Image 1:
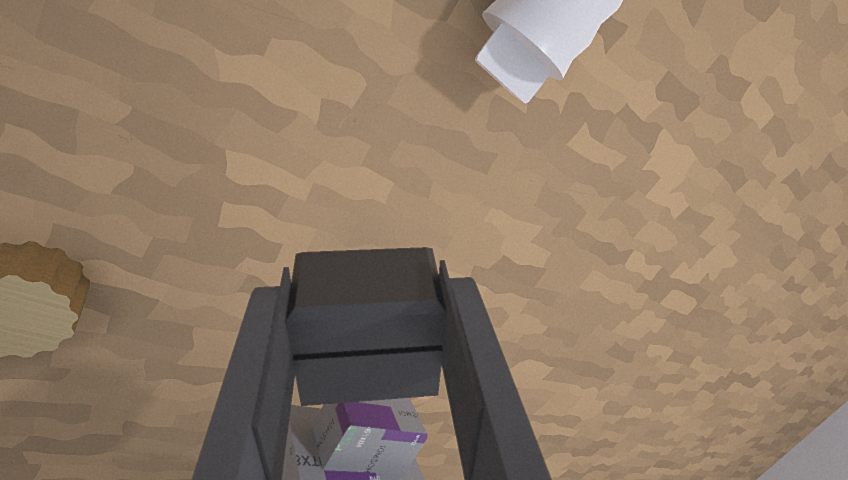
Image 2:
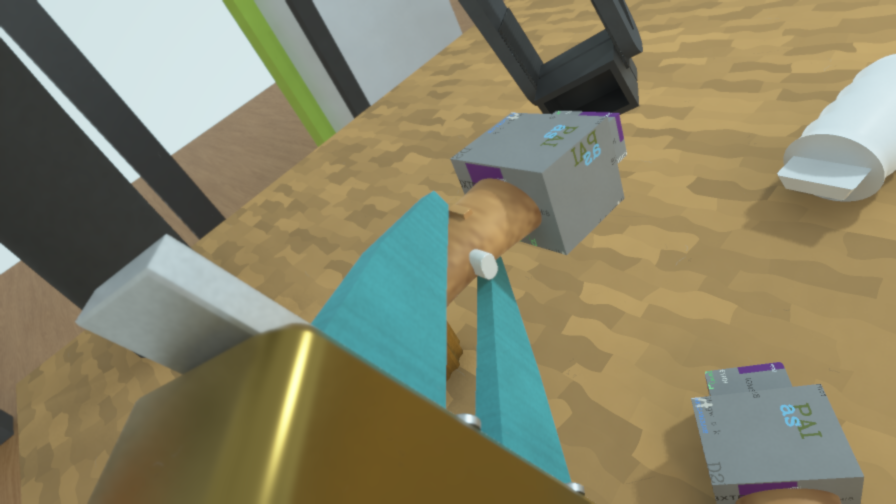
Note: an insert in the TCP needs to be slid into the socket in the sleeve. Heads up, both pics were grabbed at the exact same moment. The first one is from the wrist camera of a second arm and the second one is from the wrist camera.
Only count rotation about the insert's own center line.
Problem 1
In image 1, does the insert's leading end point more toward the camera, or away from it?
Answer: toward
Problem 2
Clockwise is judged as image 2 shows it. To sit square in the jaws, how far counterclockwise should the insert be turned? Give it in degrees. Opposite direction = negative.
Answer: 5.8
